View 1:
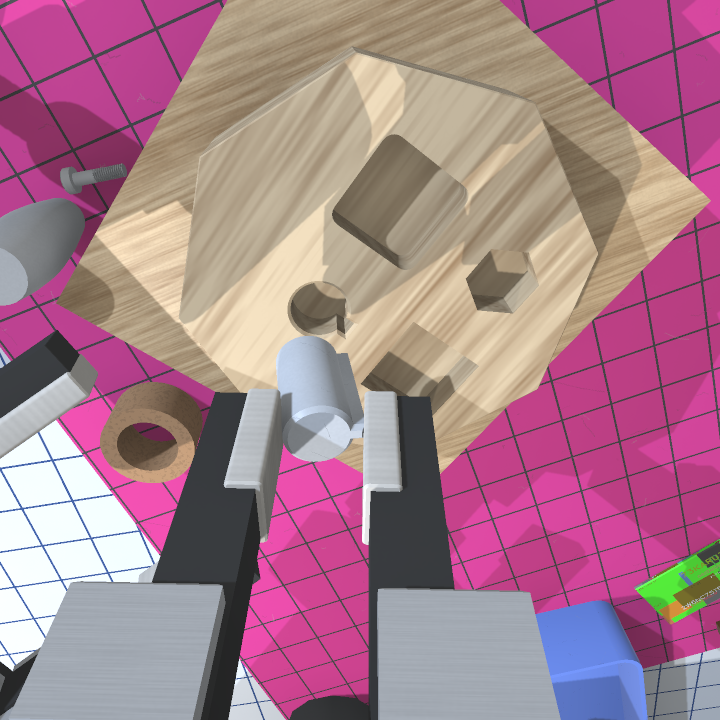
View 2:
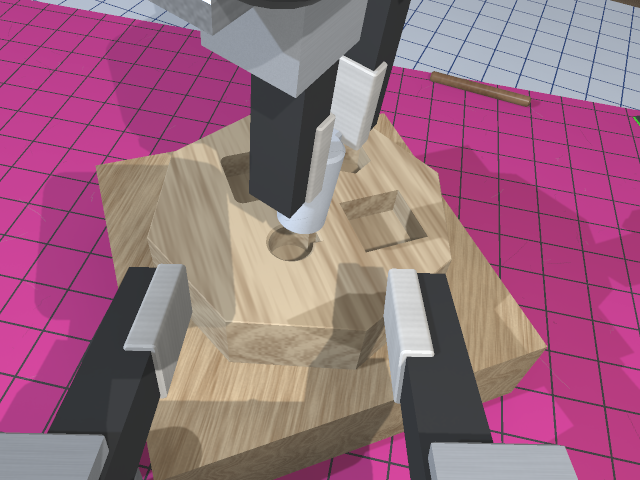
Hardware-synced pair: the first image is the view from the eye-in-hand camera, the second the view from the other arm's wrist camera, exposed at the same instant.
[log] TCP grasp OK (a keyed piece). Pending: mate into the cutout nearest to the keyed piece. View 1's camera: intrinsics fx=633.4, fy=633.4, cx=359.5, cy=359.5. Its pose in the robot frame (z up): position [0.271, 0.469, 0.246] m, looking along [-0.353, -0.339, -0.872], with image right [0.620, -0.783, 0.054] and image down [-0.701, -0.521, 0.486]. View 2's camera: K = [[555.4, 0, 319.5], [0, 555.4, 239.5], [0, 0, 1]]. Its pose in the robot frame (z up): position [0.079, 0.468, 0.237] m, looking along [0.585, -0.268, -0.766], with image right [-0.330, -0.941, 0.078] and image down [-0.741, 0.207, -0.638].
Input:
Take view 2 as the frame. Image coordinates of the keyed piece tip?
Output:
(300, 218)
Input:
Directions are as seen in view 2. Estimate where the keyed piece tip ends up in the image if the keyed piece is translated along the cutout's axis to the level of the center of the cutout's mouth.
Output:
(297, 254)
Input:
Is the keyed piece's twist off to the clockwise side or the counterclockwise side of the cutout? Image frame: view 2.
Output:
counterclockwise
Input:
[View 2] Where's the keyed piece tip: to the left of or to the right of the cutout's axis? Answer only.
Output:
Right
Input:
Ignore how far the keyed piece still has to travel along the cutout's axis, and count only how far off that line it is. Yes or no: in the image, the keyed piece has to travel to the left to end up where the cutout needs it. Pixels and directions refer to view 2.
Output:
Yes
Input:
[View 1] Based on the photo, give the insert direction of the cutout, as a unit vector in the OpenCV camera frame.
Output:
[-0.05, -0.49, 0.87]
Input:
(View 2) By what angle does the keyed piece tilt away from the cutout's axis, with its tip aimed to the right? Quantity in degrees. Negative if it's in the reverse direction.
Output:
-7
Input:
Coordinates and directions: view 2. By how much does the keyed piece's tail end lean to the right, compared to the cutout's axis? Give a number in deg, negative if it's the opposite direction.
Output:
7
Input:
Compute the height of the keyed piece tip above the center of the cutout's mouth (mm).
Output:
20
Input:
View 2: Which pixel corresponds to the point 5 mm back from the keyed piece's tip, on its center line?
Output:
(303, 208)
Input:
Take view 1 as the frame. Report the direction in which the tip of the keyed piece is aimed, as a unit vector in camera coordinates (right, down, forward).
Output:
[-0.16, -0.55, 0.82]
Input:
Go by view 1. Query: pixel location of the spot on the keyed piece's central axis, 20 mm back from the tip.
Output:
(313, 403)
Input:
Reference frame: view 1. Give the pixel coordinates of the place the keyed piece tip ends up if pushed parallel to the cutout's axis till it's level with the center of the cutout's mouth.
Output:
(307, 327)
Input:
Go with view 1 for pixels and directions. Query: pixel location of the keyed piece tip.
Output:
(306, 360)
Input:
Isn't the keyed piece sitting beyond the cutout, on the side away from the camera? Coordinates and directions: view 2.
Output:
No
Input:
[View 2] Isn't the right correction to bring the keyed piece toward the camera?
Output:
No
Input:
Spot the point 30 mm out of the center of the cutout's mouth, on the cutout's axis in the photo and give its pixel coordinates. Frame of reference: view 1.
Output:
(319, 359)
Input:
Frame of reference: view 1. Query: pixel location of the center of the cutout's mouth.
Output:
(319, 310)
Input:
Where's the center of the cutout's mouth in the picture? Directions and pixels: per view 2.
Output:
(291, 241)
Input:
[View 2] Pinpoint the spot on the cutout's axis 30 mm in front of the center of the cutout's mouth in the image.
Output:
(294, 185)
